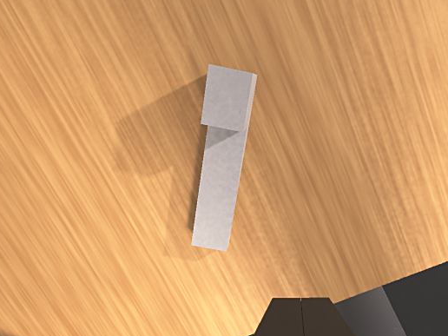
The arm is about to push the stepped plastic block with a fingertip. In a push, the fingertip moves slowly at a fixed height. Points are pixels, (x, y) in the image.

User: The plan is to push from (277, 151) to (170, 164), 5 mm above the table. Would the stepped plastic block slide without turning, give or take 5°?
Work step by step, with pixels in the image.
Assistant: In the image, it goes mostly left.
The center of mass is at (224, 144).
The push's line passes below the center of mass.
Pushing left, below the center of mass, turns it clockwise.
Answer: No
